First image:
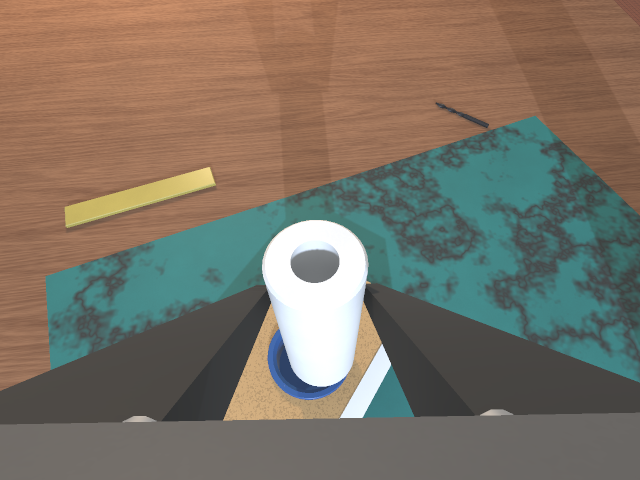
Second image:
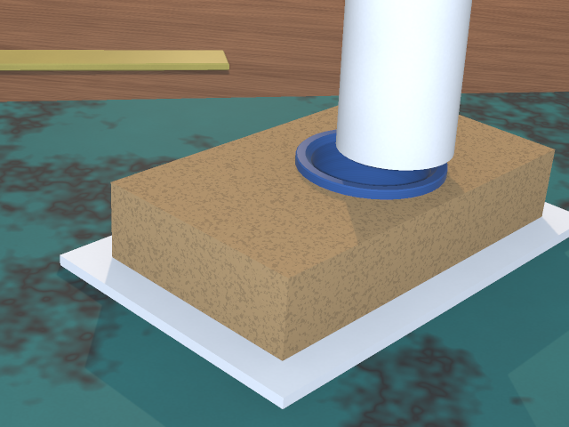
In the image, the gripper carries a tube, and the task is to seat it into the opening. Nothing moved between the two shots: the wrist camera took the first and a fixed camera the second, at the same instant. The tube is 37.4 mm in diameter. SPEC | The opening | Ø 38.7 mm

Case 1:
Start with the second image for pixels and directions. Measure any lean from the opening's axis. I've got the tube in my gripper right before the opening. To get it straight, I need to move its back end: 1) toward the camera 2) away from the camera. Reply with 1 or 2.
1
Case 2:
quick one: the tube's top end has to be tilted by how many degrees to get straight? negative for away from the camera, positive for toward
+2°
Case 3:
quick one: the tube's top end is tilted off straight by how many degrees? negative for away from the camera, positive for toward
-2°
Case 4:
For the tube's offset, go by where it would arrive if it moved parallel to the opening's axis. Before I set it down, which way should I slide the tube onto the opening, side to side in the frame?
Left
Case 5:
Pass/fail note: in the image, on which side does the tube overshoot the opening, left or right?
Right
